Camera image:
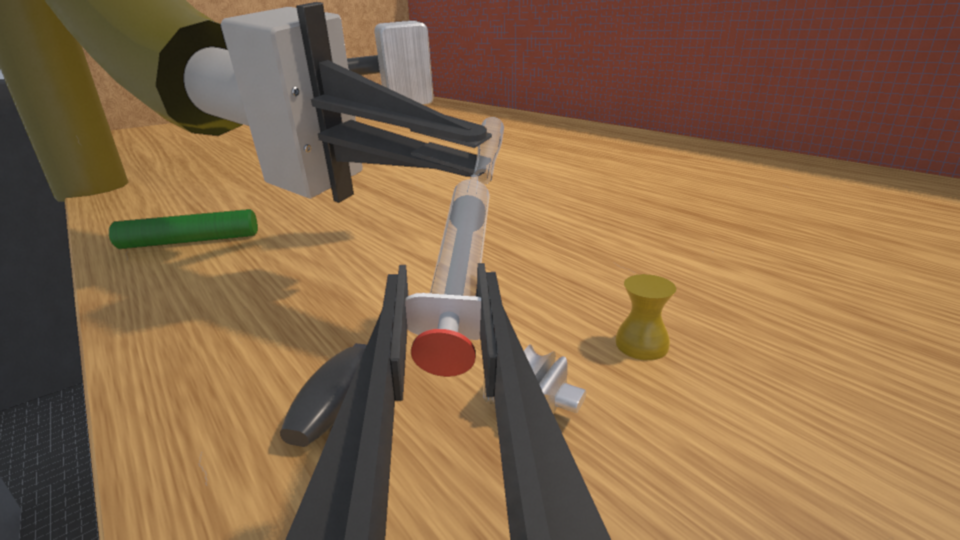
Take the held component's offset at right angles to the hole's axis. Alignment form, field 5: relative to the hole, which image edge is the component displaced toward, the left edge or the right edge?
Left edge
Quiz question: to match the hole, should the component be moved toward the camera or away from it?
Away from it
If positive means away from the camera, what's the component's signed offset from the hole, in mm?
-3.0 mm
